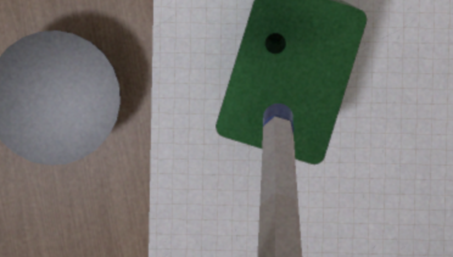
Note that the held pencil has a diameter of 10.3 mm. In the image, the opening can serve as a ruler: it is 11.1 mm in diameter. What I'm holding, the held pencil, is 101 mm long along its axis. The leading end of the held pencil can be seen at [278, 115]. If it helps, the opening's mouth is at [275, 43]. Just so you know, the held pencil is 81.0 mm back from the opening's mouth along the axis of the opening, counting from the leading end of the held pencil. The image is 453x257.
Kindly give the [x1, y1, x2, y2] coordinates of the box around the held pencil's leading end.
[266, 104, 289, 126]

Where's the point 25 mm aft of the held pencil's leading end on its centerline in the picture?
[278, 156]

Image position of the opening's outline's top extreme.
[275, 32]

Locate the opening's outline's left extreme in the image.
[264, 43]

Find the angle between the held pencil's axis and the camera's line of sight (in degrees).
28

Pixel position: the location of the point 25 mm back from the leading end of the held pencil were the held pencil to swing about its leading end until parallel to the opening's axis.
[279, 143]

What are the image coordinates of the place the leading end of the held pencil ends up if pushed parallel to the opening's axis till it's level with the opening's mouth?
[275, 65]

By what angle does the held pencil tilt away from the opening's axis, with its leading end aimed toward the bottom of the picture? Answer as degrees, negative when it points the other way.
-10

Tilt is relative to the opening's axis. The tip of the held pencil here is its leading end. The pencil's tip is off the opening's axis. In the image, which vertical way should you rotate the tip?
Down

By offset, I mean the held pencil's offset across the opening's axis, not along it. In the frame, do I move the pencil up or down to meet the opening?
up

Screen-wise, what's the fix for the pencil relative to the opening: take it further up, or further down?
Take it further up on the screen.
